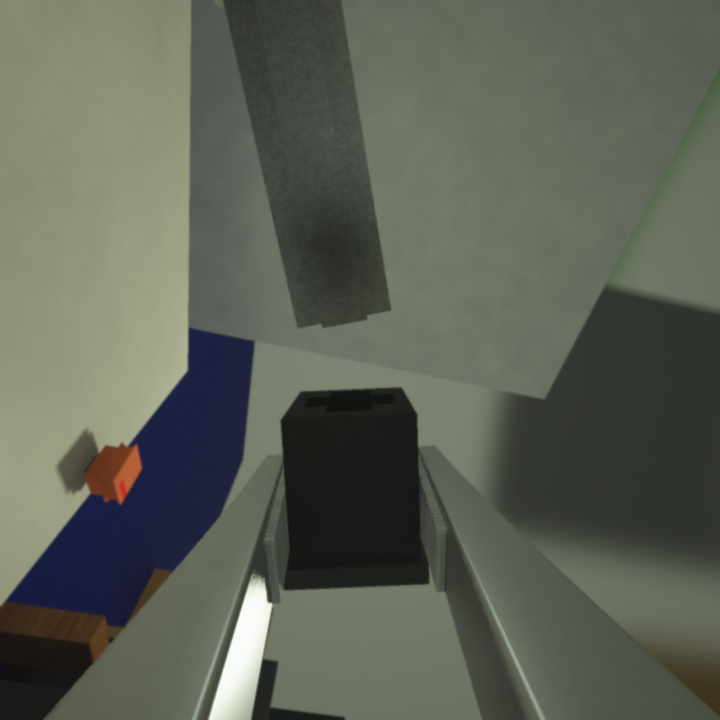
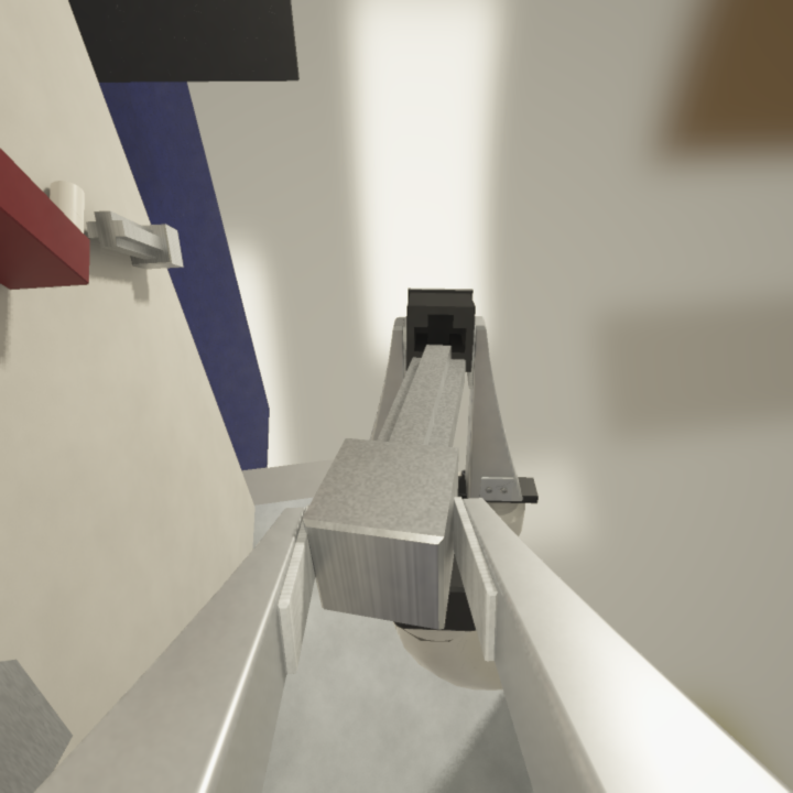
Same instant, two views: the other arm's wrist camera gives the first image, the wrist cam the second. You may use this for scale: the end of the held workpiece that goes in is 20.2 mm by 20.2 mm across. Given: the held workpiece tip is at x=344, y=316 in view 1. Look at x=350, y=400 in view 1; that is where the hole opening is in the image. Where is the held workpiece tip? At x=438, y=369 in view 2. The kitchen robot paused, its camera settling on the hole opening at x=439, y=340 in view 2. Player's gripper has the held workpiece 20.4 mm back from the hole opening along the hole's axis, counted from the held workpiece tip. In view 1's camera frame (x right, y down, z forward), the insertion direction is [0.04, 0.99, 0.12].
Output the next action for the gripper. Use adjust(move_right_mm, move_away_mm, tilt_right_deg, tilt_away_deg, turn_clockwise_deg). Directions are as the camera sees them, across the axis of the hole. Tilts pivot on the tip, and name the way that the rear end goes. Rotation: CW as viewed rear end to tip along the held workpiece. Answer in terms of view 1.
adjust(0.5, 6.1, 8, 8, 2)
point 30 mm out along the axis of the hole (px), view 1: x=344, y=274
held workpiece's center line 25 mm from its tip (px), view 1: x=321, y=197
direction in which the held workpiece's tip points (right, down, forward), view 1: [0.18, 0.95, 0.26]
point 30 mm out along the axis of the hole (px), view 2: x=440, y=362
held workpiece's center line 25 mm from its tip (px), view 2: x=428, y=402
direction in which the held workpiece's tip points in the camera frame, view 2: [0.22, -0.50, 0.84]
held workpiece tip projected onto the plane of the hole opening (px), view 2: x=438, y=353
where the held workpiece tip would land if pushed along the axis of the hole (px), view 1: x=348, y=406

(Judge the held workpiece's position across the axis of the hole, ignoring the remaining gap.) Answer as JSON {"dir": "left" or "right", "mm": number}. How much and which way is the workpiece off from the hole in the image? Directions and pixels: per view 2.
{"dir": "left", "mm": 1}

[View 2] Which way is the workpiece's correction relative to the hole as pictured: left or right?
Right
